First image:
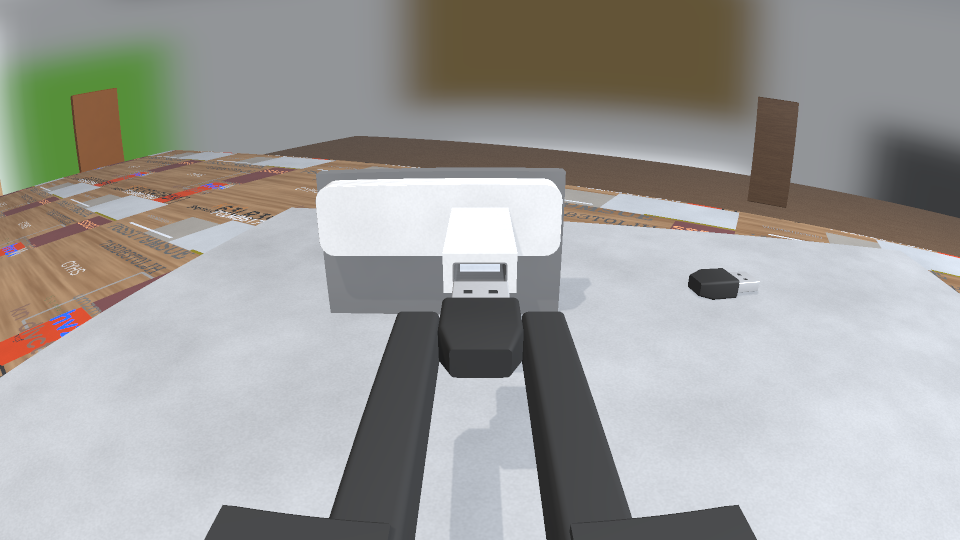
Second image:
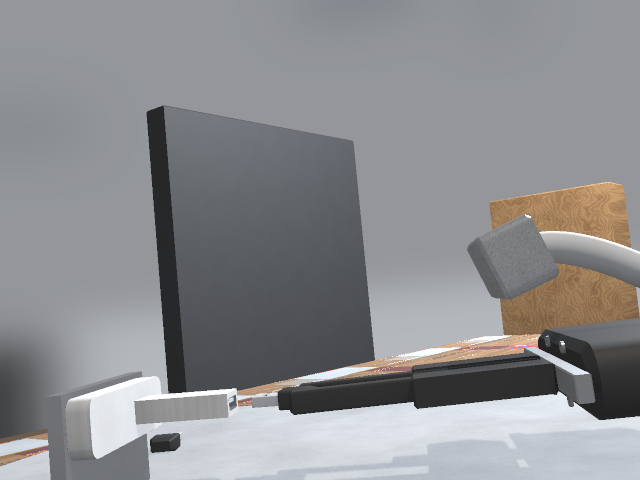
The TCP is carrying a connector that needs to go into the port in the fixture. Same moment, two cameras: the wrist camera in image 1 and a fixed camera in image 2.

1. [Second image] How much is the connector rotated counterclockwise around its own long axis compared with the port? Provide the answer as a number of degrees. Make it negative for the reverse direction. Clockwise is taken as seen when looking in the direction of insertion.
0

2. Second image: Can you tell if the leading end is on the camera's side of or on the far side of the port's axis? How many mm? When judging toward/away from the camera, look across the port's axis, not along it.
0.1 mm to the far side

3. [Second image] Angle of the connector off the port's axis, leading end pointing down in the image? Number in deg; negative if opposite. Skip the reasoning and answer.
0

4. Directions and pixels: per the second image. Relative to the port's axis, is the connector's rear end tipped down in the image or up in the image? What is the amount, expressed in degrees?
0 deg

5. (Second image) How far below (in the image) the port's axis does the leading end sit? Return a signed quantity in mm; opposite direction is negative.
-0.1
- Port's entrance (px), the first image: (479, 273)
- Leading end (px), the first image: (480, 290)
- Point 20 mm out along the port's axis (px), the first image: (479, 310)
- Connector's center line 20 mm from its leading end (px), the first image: (480, 334)
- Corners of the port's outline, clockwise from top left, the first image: (453, 263), (505, 263), (505, 282), (454, 282)
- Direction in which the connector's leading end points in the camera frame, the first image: [0.00, -0.36, 0.93]
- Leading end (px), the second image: (254, 400)
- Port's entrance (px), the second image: (232, 402)
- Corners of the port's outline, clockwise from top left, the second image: (228, 399), (235, 395), (236, 405), (229, 410)
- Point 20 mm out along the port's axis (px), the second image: (276, 399)
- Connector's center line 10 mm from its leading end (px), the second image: (276, 399)
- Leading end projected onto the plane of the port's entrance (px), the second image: (232, 402)
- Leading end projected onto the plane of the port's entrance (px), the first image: (480, 273)
